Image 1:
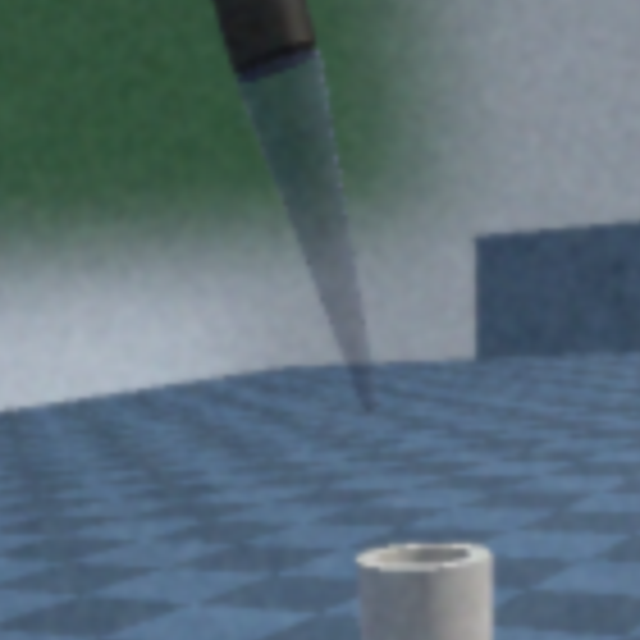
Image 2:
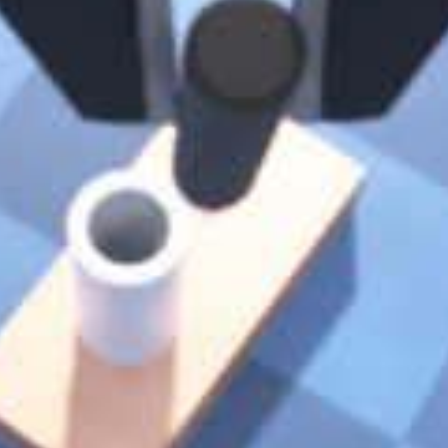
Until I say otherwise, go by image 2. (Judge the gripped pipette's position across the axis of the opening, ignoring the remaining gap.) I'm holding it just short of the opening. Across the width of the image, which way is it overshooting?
To the right.

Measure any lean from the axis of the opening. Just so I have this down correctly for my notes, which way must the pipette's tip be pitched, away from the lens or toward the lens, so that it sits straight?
Toward

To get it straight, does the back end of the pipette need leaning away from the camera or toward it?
Away from the camera

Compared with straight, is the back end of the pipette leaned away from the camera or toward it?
Toward the camera

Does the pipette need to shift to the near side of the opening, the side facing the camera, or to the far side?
far
